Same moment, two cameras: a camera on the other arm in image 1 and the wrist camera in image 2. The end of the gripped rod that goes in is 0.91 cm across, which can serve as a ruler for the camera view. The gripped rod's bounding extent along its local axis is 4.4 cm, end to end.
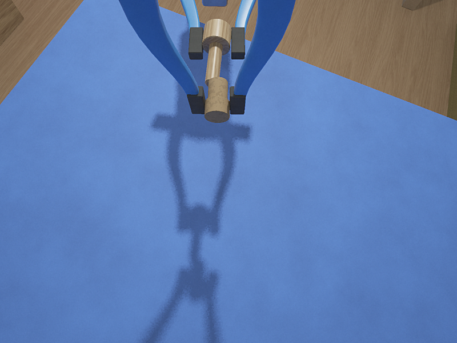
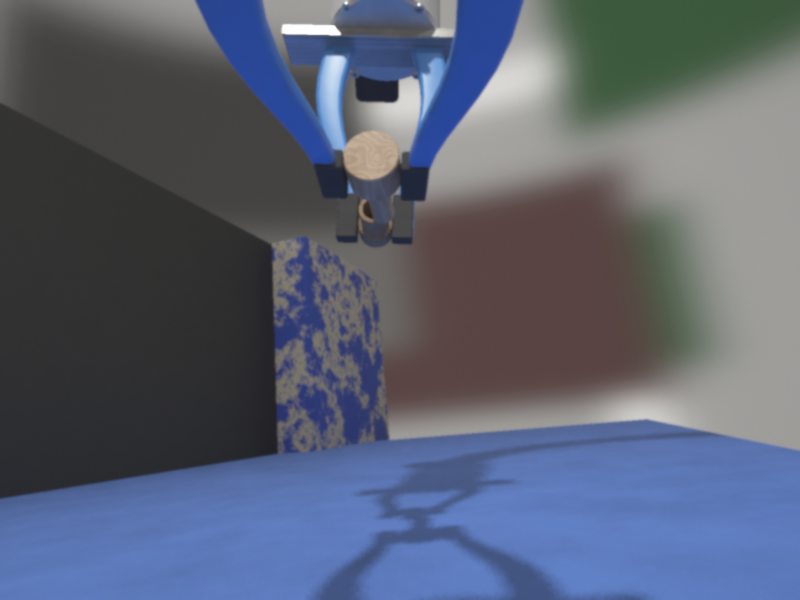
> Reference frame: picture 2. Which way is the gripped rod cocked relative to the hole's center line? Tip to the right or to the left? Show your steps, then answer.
Tip at [383, 214]
30 mm back along its center line: [375, 177]
If it were straight, that would be at [380, 177]
The difference has a component of 5.0 px to the left
At about 2.78 px/mm, that's 5.0 / 2.78 = 1.8 mm
Its tail end leans asin(1.8 / 30) = 3° that way, so its tip points to the right
So: Right
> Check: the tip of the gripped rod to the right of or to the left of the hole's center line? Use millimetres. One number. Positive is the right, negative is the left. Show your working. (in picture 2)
Tip at [383, 214], hole at [373, 208]
Gap along the axis ≈ 0.4 mm
Pushed straight in, it lands at [383, 215]
Its miss has a component of 9.5 px to the right
Scale that way ≈ 2.38 px/mm
Offset = 9.5 / 2.38 = 4.0 mm
So: 4.0
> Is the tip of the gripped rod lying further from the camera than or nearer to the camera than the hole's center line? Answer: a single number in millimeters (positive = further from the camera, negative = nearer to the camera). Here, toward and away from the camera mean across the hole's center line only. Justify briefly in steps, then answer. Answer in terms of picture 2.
Picture 2: tip at [383, 214], hole at [373, 208]
Picture 1: tip at [211, 84], hole at [218, 82]
Let g be the gap along the axis, d the offset away from picture 2's camera, and s the offset to the right in picture 2
s ≈ 4.0 mm
In picture 2 it looks -3.0 mm out along the axis: 0.45 g + 0.89 d - 0.02 s = -3.0
In picture 1 it looks -1.5 mm out along the axis: 0.82 g + 0.57 d + 0.04 s = -1.5
Solving: g = 0.4 mm, d = -3.5 mm
So: -3.5
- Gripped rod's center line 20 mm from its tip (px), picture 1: [214, 58]
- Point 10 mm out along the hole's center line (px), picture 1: [218, 69]
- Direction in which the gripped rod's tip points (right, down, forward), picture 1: [-0.08, 0.95, -0.29]
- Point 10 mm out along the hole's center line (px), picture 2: [372, 197]
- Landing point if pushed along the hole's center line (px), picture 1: [211, 85]
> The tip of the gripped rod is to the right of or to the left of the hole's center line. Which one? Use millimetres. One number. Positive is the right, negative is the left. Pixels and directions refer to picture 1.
-4.2
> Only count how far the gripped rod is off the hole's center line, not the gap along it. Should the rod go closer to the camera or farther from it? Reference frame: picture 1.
Closer
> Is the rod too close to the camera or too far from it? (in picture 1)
Too far
